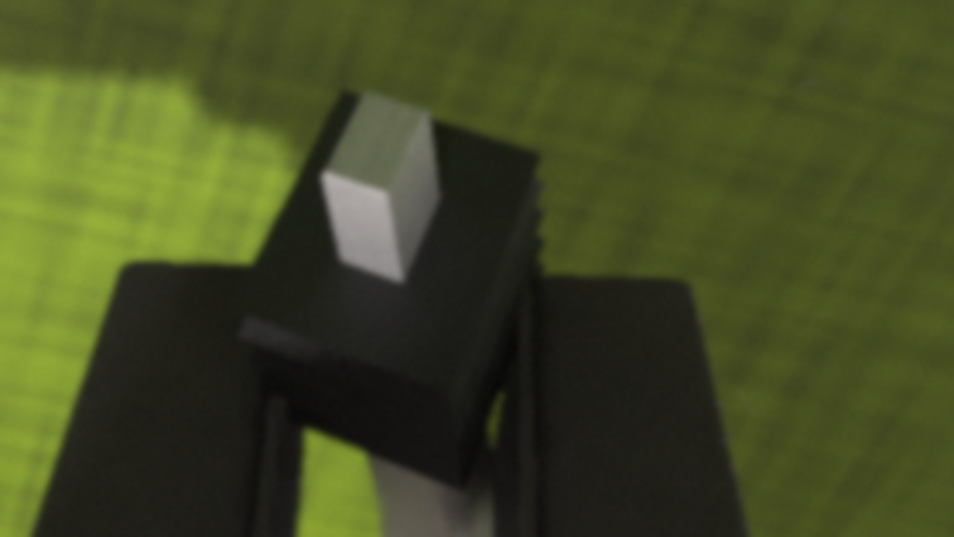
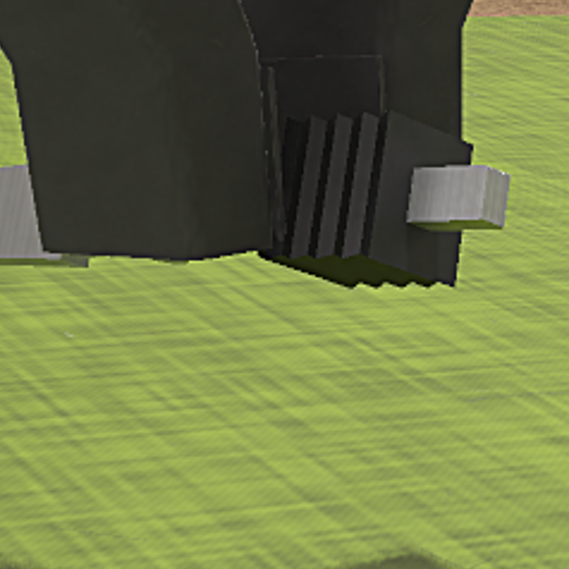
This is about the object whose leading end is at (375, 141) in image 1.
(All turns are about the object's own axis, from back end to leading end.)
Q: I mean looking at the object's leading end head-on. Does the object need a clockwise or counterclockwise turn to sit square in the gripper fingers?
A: Counterclockwise
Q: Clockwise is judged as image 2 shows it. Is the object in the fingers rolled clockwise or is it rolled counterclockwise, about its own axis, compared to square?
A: Clockwise
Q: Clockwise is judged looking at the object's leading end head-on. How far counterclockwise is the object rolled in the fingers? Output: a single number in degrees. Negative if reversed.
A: -21
